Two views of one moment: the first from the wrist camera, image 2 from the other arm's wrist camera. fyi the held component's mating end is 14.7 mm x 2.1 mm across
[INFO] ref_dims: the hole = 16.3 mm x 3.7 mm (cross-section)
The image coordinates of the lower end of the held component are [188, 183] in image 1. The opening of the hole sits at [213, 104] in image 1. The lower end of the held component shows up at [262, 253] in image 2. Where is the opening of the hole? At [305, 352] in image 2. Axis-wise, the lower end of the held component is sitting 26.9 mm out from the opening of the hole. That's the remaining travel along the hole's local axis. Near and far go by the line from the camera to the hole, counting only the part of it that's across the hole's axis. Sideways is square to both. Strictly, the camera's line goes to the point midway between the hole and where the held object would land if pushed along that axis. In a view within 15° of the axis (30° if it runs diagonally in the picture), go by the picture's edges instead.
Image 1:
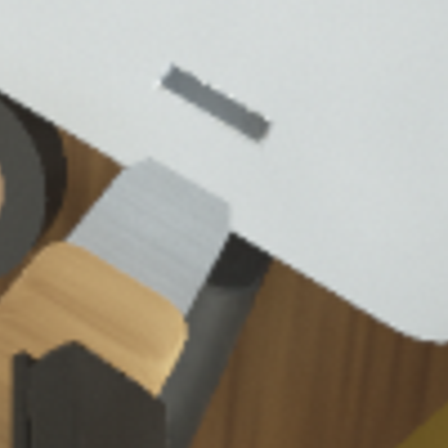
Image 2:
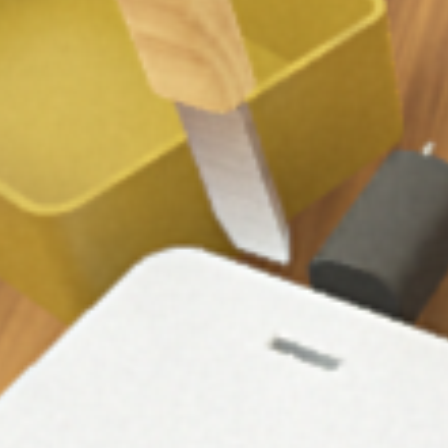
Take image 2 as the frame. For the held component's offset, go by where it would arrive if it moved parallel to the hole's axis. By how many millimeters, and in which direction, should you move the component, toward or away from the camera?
2.6 mm toward the camera
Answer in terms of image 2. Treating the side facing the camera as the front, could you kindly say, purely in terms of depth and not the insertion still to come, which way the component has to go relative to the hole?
Toward the front
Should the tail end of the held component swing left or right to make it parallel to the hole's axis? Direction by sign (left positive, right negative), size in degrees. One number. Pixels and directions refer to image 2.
-3
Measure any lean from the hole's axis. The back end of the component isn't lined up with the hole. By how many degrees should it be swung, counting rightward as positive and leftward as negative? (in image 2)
+3°
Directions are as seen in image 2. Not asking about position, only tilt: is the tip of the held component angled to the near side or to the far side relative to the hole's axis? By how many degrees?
far side, 1°
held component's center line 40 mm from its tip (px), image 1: [102, 313]
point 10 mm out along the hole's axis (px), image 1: [195, 126]
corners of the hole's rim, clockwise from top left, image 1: [169, 64], [269, 123], [257, 144], [158, 86]
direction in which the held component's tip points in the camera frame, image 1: [0.33, -0.19, 0.92]
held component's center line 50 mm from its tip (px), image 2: [186, 35]
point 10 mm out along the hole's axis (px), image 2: [296, 319]
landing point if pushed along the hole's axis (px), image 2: [288, 346]
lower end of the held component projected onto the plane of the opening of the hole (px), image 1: [238, 117]
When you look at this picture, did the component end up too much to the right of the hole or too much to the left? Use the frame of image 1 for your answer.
right
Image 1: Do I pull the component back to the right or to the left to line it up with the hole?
left
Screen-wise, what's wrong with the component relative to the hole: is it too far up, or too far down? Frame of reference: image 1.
It's too far down on the screen.
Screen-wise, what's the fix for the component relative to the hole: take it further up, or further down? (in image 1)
Take it further up on the screen.
